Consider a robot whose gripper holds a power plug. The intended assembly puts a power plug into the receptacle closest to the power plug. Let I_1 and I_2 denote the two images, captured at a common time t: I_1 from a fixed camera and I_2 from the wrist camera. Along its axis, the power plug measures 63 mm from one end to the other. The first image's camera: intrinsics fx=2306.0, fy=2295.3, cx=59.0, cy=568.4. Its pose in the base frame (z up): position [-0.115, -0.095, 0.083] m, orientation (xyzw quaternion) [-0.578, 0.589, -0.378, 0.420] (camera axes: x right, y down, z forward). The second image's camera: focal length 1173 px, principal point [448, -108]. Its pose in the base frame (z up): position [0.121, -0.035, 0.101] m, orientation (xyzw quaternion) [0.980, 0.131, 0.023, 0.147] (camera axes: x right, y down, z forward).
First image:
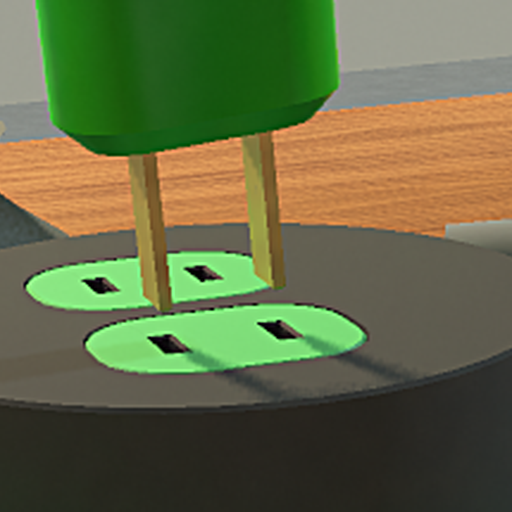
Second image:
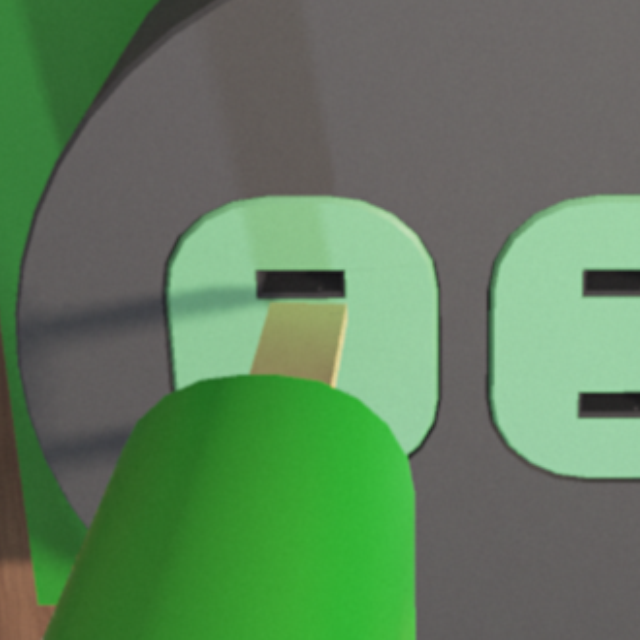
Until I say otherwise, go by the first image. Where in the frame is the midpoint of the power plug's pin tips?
[214, 294]
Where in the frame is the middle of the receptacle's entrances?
[225, 337]
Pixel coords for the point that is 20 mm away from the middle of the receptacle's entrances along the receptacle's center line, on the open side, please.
[218, 153]
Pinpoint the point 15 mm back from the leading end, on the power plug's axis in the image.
[200, 158]
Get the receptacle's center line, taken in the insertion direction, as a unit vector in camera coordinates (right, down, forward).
[0.06, 0.93, 0.36]
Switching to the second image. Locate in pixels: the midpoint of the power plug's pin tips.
[311, 376]
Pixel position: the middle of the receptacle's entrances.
[303, 346]
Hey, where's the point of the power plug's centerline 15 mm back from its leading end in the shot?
[283, 507]
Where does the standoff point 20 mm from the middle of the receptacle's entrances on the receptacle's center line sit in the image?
[272, 532]
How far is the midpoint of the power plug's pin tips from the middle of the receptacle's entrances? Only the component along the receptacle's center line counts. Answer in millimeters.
4.6 mm
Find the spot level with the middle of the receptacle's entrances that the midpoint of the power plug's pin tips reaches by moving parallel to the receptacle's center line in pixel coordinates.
[316, 340]
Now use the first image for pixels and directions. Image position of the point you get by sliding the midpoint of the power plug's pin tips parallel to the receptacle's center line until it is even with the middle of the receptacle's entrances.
[215, 335]
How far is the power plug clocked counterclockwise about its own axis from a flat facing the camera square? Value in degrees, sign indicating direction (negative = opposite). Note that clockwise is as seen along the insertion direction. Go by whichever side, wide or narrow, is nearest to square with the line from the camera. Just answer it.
16.2
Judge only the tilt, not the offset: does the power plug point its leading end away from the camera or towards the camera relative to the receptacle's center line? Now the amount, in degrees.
2.7 deg away
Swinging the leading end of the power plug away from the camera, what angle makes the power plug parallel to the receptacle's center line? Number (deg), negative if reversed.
-2.7
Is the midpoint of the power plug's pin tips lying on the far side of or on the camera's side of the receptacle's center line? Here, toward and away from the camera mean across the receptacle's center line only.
Far side
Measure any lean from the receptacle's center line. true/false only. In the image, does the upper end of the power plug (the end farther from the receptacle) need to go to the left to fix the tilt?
false
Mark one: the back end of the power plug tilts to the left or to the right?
left
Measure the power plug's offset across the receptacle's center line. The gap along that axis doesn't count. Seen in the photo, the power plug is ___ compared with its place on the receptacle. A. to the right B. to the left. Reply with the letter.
B
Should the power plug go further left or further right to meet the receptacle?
right
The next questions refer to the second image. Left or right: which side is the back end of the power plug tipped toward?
Left
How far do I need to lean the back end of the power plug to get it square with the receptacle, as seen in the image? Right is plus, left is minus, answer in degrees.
2.1°
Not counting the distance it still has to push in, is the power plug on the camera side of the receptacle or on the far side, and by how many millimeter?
On the camera side, 0.8 mm.
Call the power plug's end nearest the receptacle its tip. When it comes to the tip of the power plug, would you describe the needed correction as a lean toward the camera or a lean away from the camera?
Toward
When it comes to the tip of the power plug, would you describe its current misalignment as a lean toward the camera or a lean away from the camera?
Away
